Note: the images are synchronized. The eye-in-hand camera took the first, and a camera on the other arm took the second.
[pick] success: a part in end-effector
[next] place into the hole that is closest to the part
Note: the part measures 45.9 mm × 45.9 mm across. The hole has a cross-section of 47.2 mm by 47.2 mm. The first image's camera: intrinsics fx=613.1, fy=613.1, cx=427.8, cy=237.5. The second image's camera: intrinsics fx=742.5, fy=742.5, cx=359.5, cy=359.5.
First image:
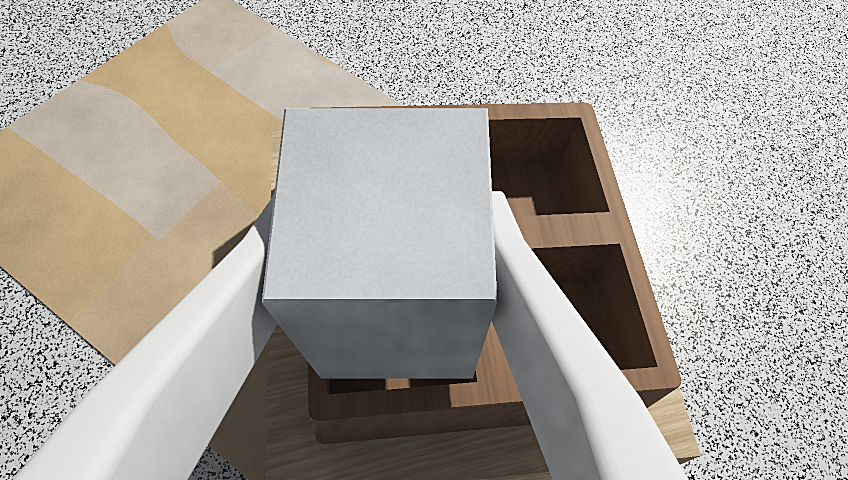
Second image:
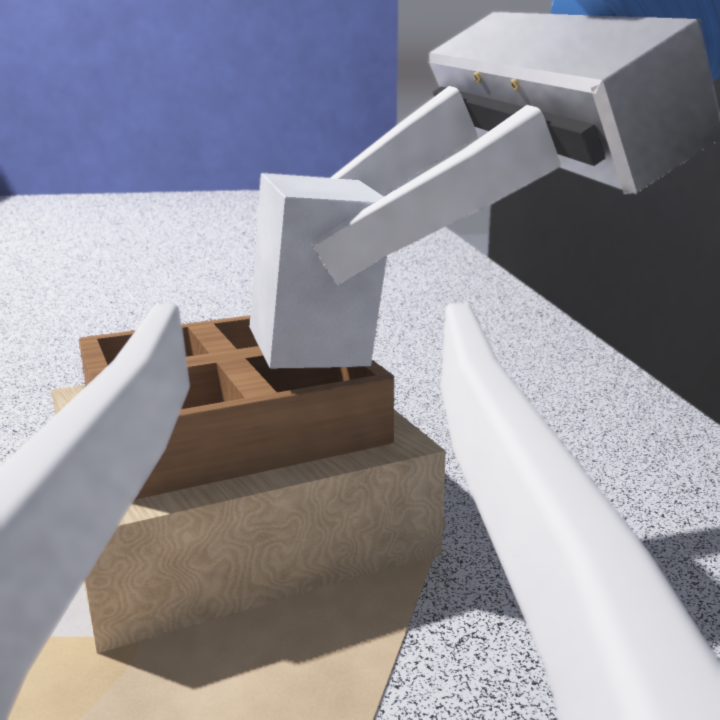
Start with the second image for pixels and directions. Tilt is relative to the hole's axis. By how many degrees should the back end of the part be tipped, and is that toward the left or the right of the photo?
7°, toward the left.
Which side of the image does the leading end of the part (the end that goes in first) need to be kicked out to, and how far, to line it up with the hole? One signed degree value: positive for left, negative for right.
-7°
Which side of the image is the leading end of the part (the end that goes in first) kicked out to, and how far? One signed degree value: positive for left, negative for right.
7°
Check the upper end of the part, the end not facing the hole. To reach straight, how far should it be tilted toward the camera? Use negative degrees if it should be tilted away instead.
-4°
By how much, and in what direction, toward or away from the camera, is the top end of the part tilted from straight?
4° toward the camera
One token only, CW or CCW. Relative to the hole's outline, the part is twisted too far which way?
CW
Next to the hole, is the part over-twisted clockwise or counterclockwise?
clockwise
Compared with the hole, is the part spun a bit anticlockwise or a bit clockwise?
clockwise
